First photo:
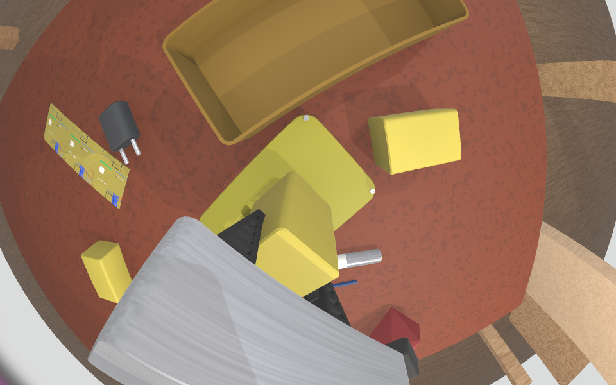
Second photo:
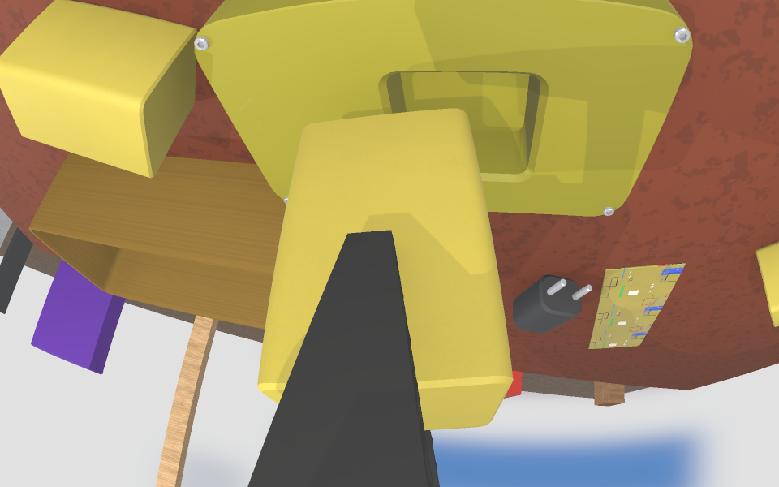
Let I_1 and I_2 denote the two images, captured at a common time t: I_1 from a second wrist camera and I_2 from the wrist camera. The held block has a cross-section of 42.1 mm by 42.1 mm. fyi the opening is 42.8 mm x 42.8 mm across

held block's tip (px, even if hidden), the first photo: (291, 206)
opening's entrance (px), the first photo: (274, 213)
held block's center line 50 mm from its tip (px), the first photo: (285, 253)
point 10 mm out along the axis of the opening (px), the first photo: (273, 218)
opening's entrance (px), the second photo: (464, 132)
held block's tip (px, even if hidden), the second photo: (392, 172)
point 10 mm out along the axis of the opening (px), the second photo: (463, 157)
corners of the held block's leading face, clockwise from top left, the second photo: (303, 125), (464, 108), (464, 211), (338, 222)
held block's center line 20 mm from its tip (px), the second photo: (393, 229)
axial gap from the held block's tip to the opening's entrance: 17.2 mm
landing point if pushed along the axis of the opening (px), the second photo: (399, 128)
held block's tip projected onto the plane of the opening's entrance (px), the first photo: (292, 199)
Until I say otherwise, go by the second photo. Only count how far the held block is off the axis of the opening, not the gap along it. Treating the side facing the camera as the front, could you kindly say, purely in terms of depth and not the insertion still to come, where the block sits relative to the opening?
Behind it
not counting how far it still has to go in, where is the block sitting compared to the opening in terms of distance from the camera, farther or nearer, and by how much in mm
farther, 1.3 mm
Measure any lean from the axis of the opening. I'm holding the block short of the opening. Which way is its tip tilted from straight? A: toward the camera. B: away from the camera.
B
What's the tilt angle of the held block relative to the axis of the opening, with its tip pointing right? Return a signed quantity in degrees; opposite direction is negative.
-8
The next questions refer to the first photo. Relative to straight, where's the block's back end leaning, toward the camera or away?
It's leaning away from the camera.
